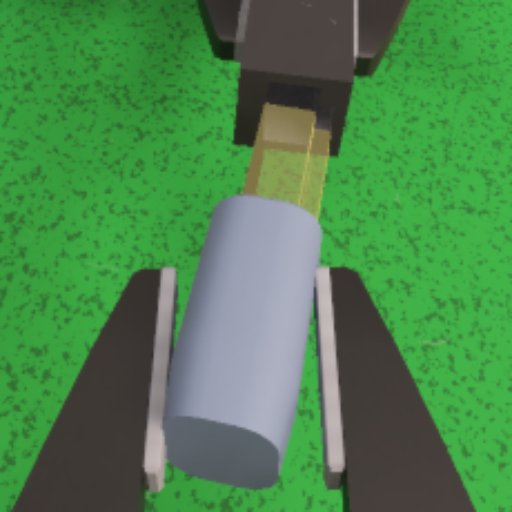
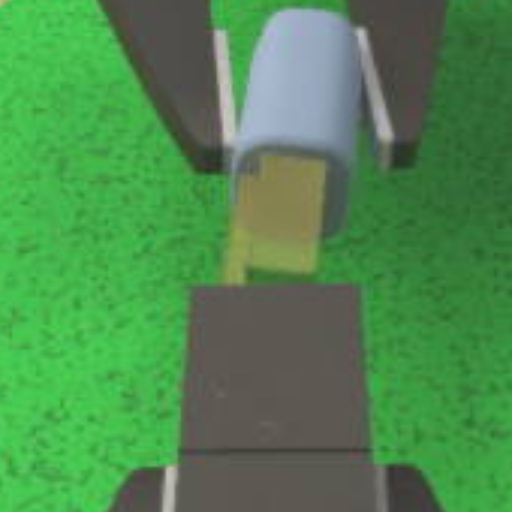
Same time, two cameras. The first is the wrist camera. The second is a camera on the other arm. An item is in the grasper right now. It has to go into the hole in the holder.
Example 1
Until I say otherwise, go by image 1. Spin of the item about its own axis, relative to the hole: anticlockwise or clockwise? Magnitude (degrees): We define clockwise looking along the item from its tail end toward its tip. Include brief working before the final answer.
Across its tip, its midline runs from (256, 129) to (321, 140)
Matched to the hole, that would run from (256, 128) to (321, 142)
So it's rolled about 4° anticlockwise
Answer: anticlockwise, 4 deg
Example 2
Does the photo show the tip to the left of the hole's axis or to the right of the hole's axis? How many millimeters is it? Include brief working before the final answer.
Tip at (288, 135), hole at (290, 114)
Gap along the axis ≈ 3.4 mm
Pushed straight in, it lands at (290, 115)
Its miss has a component of 0.3 px to the left
Scale that way ≈ 7.36 px/mm
Offset = 0.3 / 7.36 = 0.0 mm
Answer: 0.0 mm
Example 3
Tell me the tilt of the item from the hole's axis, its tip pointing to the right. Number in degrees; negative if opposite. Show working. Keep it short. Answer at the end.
Tip at (288, 135)
30 mm back along its center line: (239, 363)
If it were straight, that would be at (269, 367)
The difference has a component of 30.4 px to the left
At about 9.64 px/mm, that's 30.4 / 9.64 = 3.2 mm
Its tail end leans asin(3.2 / 30) = 6° that way, so its tip points to the right
Answer: 6
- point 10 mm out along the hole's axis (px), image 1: (285, 176)
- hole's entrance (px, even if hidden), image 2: (275, 338)
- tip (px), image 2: (275, 309)
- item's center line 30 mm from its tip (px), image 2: (303, 101)
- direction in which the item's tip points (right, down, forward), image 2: [-0.09, 0.61, -0.79]
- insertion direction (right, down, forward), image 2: [0.02, 0.62, -0.79]
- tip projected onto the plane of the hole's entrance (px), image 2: (275, 339)
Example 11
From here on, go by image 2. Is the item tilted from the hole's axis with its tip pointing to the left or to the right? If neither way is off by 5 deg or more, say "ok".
left
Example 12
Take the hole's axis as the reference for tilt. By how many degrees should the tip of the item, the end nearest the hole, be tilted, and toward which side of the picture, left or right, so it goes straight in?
6° to the right
